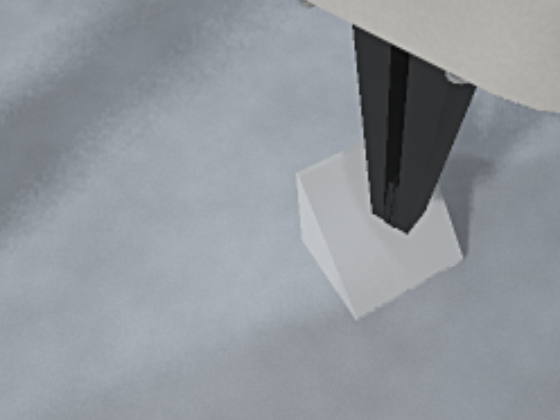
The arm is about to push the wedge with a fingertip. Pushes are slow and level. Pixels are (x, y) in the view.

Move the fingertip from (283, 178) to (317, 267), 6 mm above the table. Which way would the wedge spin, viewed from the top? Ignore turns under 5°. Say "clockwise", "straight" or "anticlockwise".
anticlockwise
